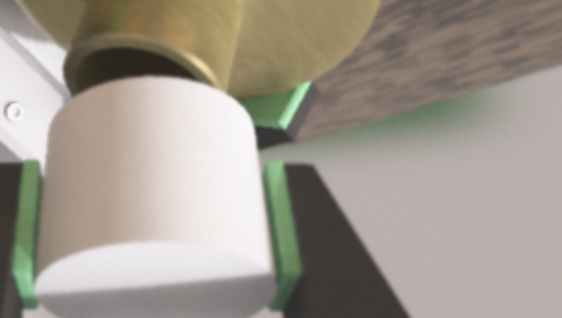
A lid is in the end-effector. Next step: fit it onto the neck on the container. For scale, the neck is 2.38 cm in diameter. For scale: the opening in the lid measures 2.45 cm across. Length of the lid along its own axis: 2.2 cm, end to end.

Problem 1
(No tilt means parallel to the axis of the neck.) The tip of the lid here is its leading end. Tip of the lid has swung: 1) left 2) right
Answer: 1
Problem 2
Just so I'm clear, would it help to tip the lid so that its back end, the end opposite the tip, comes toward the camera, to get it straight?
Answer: No
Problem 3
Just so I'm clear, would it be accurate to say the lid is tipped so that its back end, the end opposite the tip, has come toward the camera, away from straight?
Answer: Yes
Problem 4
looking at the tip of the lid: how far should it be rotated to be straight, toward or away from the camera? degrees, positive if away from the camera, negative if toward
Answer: -1.9°
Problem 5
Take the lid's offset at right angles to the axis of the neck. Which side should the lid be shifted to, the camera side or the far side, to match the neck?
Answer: The camera side, 2 mm.
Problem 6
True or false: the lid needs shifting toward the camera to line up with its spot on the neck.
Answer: True
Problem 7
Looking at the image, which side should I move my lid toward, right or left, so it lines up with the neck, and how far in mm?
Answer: Left, 3 mm
